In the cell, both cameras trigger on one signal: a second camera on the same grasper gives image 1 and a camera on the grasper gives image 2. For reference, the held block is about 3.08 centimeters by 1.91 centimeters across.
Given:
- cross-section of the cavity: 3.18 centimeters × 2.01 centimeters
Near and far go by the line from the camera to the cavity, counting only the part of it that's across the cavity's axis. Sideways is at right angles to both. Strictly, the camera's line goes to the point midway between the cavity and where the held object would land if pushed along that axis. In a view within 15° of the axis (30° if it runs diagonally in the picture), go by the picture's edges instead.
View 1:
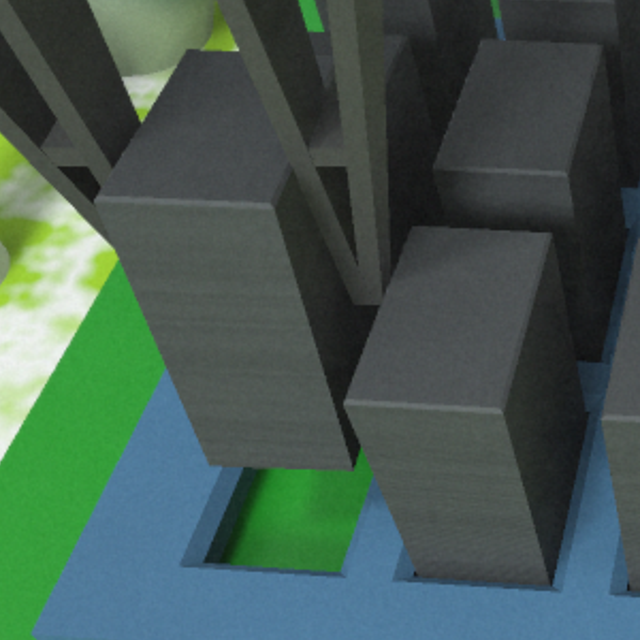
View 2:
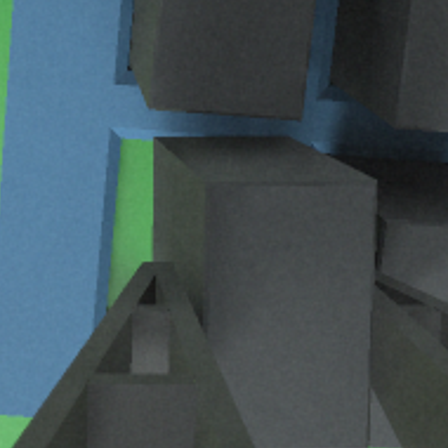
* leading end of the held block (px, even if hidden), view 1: (311, 388)
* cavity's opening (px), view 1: (301, 469)
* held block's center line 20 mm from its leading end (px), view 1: (277, 282)
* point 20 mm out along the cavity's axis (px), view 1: (257, 383)
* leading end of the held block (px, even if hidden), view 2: (218, 242)
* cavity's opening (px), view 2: (178, 246)
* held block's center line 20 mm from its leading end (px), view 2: (245, 271)
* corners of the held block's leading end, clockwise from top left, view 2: (156, 139), (282, 138), (278, 342), (154, 344)
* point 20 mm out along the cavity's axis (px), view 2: (191, 284)
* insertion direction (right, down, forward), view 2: [0.01, -0.21, 0.98]
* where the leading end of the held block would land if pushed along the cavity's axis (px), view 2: (207, 218)
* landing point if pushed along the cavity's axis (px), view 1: (338, 446)
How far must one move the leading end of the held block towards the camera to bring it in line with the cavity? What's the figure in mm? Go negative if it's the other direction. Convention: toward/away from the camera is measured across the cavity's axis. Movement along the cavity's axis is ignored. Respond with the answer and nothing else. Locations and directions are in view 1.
1.4
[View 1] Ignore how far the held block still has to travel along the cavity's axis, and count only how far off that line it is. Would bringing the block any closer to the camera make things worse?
No
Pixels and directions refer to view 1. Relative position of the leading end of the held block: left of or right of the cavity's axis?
right
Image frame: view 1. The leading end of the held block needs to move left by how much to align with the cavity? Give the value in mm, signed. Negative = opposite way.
6.1
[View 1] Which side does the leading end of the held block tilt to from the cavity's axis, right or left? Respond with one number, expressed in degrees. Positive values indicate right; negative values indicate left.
-5
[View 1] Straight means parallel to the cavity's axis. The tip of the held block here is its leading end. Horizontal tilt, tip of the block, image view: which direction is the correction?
Right
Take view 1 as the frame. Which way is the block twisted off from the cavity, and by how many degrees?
Counterclockwise, 4°
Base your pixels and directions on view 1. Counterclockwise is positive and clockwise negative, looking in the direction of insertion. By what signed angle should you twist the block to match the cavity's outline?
-4°
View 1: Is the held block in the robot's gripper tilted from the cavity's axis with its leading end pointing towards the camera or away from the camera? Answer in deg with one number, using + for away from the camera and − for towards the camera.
-2
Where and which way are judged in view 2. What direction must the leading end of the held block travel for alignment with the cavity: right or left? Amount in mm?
5.8 mm left
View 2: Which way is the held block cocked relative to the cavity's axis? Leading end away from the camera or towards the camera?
away
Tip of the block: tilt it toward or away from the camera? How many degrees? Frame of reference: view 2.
Toward, 3°
